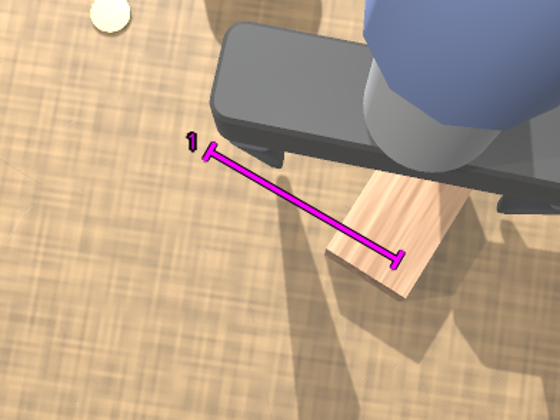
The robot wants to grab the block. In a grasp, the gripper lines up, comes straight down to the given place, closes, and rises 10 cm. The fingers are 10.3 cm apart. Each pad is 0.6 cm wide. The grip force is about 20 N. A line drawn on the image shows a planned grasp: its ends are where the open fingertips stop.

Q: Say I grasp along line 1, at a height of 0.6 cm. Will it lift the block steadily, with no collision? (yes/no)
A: no
